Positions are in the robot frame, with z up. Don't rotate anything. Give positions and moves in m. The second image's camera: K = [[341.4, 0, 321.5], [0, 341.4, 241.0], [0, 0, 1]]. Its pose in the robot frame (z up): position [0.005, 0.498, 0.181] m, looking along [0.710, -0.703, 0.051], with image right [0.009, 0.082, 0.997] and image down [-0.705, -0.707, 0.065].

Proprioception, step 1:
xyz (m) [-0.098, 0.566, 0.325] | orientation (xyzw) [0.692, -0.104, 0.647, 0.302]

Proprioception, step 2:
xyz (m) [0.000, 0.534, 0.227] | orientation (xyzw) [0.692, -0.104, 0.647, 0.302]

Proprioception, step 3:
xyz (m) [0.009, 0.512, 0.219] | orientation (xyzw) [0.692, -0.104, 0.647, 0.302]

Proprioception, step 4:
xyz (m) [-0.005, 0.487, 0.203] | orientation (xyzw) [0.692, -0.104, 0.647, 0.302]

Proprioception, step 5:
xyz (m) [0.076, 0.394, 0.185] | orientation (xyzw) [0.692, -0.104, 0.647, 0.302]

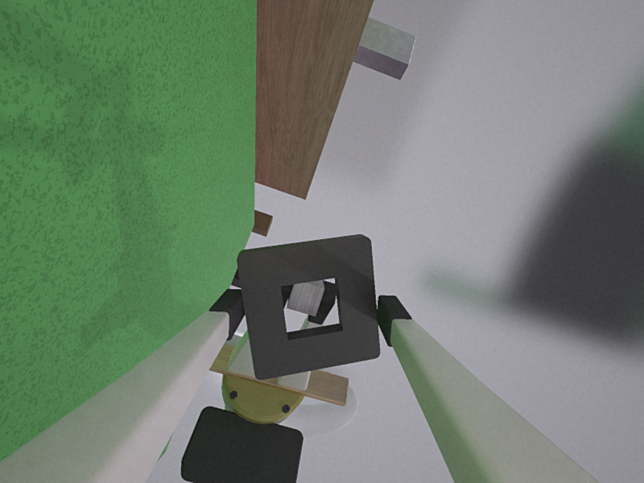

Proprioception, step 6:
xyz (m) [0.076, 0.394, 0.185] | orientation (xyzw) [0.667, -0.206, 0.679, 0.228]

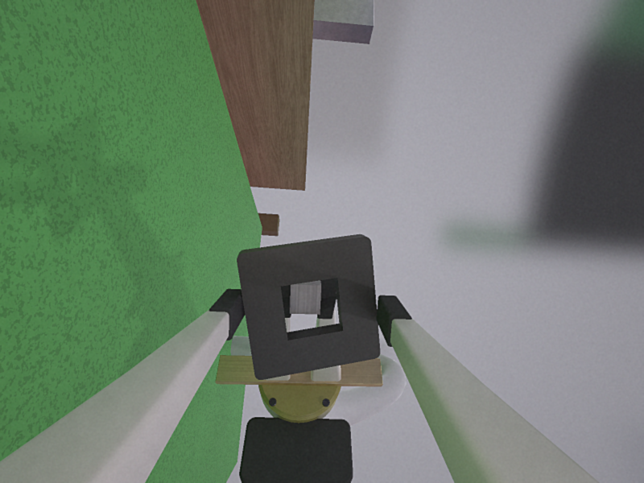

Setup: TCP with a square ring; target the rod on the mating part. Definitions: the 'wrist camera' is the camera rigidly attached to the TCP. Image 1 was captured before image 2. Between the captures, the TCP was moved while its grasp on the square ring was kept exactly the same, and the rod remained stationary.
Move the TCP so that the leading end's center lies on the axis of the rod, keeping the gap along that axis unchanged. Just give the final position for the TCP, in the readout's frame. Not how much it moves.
[0.076, 0.394, 0.183]
